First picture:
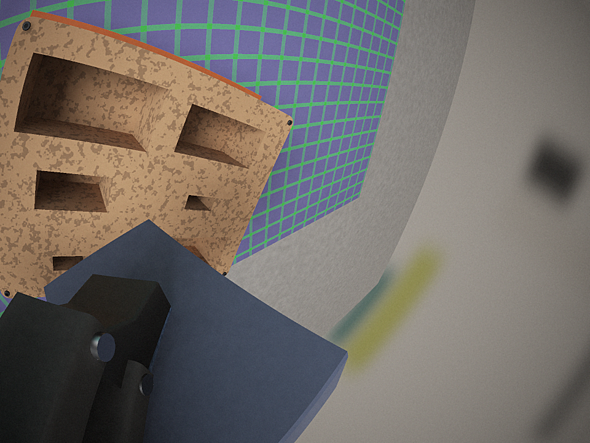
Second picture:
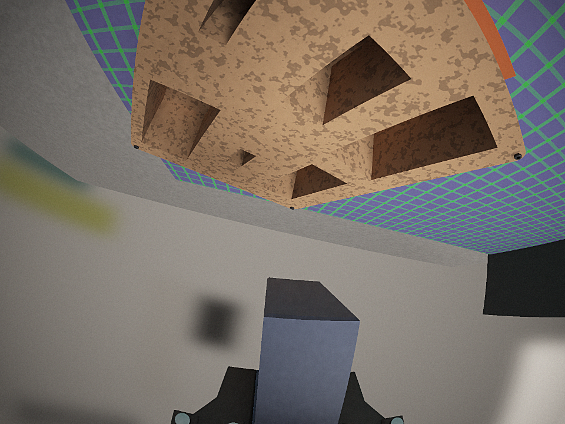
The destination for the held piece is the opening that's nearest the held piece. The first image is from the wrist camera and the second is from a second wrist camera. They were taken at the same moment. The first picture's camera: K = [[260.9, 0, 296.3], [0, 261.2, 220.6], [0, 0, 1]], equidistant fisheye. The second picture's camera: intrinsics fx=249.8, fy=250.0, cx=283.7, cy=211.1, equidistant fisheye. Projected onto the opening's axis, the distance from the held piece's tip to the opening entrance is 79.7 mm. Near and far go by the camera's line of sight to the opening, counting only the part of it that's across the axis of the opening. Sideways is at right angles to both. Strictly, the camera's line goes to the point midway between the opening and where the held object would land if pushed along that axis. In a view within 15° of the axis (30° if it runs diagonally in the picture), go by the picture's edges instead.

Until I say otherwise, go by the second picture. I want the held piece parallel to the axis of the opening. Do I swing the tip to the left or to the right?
right
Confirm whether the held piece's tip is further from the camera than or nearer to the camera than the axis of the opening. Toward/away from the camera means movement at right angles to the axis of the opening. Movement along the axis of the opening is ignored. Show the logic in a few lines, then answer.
The second picture: tip at (301, 292), opening at (341, 88)
The first picture: tip at (107, 273), opening at (73, 192)
Let g be the gap along the axis, d the offset away from the second picture's camera, and s the offset to the right in the second picture
s ≈ -2.8 mm
In the second picture it looks 62.1 mm out along the axis: 0.7 g + 0.71 d + 0.01 s = 62.1
In the first picture it looks 9.3 mm across the axis (right is positive): 0.89 d - 0.46 s = 9.3
Solving: g = 79.6 mm, d = 9.0 mm
So: further
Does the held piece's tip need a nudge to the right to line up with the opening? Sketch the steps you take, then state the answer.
Tip at (301, 292), opening at (341, 88)
Gap along the axis ≈ 79.7 mm
Pushed straight in, it lands at (333, 101)
Its miss has a component of 6.5 px to the left
Scale that way ≈ 2.35 px/mm
Offset = 6.5 / 2.35 = 2.8 mm
So: yes
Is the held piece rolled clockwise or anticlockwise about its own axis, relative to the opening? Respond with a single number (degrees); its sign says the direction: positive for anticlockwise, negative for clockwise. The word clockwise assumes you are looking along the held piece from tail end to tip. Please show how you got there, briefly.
Across its tip, its midline runs from (268, 290) to (333, 294)
Matched to the opening, that would run from (272, 294) to (325, 291)
So it's rolled about 29° anticlockwise
So: 29
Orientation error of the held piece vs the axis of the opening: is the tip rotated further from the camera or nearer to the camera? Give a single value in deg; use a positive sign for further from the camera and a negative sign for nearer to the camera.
-11
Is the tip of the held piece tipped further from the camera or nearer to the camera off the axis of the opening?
nearer
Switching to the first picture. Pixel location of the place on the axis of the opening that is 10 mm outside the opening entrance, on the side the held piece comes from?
(73, 200)
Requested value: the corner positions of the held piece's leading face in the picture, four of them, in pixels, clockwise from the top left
(45, 286), (147, 220), (162, 260), (75, 323)
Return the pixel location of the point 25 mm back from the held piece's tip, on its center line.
(132, 309)
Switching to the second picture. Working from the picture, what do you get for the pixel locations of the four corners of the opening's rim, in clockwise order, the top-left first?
(282, 100), (368, 35), (411, 78), (322, 125)
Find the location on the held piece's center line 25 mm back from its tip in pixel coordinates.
(293, 358)
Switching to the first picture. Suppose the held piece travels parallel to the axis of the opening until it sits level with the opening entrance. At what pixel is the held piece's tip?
(86, 188)
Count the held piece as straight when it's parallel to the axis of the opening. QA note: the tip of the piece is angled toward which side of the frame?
Left
